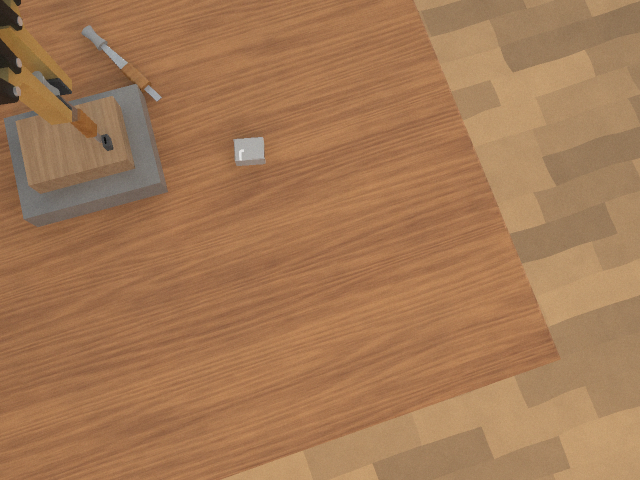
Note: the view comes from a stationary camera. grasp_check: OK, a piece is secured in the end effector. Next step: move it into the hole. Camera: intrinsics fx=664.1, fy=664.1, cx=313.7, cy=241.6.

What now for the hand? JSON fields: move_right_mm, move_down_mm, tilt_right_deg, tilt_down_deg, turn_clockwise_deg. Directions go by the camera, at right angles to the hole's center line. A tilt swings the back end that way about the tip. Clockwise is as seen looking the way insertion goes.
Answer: {"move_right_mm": 1.2, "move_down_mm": -1.6, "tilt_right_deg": 6, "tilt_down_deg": 3, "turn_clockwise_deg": -10}
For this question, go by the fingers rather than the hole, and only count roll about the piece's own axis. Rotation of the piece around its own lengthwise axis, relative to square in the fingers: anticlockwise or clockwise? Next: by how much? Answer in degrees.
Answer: Unclear from this view: probably between 24° clockwise and 11° anticlockwise. I'd look again from closer, or from another side.
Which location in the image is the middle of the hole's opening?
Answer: (105, 140)
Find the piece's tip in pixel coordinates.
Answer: (100, 139)
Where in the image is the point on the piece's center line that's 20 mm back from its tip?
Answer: (86, 126)
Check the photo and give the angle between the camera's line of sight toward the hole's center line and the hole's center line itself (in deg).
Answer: 27
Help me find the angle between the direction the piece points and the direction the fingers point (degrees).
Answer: 0
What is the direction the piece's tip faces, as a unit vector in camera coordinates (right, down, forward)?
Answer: [0.11, 0.25, 0.96]
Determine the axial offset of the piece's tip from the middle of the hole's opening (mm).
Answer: 5
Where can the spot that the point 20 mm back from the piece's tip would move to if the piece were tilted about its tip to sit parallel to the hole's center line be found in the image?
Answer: (90, 128)
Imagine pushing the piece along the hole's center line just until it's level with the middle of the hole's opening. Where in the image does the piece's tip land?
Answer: (103, 142)
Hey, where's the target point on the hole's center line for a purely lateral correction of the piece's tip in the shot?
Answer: (102, 137)
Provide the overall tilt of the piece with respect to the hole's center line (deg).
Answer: 7
